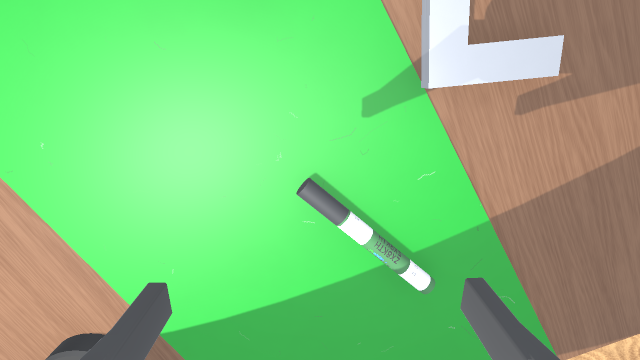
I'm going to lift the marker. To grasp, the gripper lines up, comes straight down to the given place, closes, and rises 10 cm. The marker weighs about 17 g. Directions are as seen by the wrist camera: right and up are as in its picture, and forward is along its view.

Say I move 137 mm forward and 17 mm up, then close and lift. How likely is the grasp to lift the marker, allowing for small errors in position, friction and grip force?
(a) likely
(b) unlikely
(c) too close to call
b
